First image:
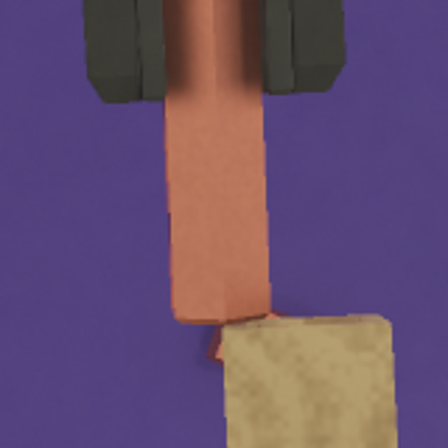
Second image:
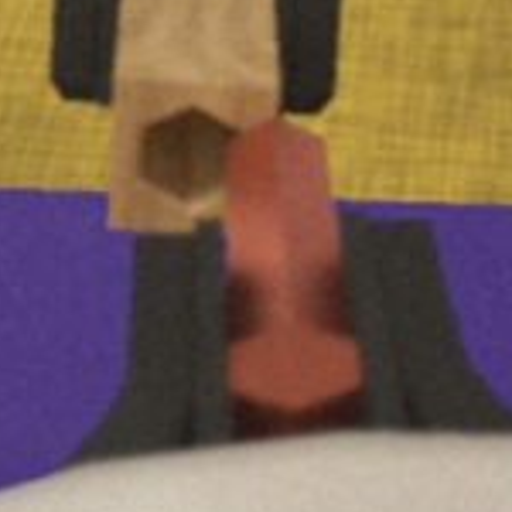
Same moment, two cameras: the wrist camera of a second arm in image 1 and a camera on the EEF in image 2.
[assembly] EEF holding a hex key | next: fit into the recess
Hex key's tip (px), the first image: (220, 317)
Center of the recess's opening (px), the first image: (304, 321)
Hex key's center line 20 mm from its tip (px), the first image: (209, 55)
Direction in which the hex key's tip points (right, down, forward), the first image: [0.04, 1.00, 0.06]
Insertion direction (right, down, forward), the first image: [0.04, 1.00, -0.06]
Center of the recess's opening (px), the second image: (191, 159)
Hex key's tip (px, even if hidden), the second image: (277, 162)
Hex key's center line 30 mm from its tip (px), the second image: (295, 400)
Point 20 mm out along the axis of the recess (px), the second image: (188, 336)
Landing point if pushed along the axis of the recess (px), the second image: (276, 158)
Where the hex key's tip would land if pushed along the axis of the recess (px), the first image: (220, 325)
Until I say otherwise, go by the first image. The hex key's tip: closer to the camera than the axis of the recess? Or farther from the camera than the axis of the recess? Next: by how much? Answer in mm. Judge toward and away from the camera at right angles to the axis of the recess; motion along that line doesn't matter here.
Closer, 1 mm
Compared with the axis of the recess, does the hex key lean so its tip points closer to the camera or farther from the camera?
Farther
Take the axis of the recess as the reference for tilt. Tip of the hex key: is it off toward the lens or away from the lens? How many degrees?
Away from the lens, 7°
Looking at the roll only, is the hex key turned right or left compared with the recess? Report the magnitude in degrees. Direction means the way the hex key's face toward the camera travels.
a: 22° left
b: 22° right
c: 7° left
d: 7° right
d
